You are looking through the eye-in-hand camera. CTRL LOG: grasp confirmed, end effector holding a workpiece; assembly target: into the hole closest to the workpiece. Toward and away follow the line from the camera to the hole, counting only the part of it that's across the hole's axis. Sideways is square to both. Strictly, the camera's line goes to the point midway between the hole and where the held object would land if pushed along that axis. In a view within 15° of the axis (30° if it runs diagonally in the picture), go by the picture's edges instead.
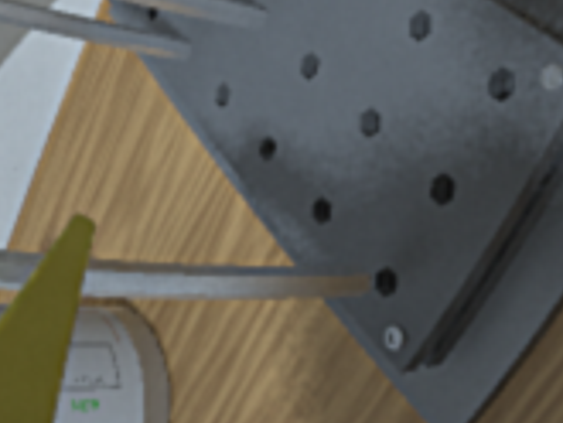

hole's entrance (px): [386, 282]
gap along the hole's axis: 6.9 mm
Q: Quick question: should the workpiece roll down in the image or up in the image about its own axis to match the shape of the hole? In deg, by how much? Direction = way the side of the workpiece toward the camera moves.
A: Unclear from this view: probably between 10.0° up and 24.0° down. I'd look again from closer, or from another side.
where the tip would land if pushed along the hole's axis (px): [387, 278]
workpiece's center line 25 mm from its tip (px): [252, 282]
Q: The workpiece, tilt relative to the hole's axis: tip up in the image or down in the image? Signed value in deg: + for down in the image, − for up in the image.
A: 1.6
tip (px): [363, 280]
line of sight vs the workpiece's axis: 52.9°
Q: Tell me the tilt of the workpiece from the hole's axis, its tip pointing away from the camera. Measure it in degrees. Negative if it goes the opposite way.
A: -8.3
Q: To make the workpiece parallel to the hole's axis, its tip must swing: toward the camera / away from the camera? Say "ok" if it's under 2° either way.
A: away
